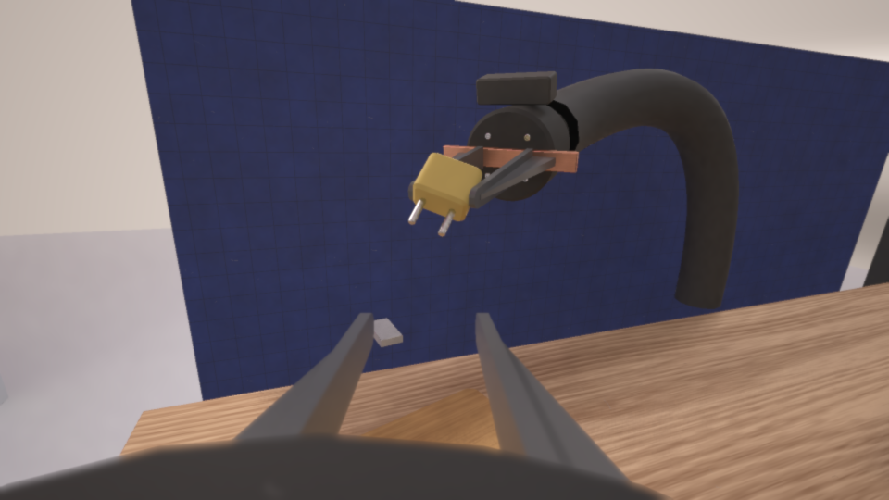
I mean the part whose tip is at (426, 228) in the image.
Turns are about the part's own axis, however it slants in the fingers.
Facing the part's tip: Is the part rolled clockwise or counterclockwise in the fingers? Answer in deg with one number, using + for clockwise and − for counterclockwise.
22
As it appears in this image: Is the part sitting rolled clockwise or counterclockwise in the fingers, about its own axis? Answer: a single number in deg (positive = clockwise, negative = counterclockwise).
22
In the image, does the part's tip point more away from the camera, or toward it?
Toward
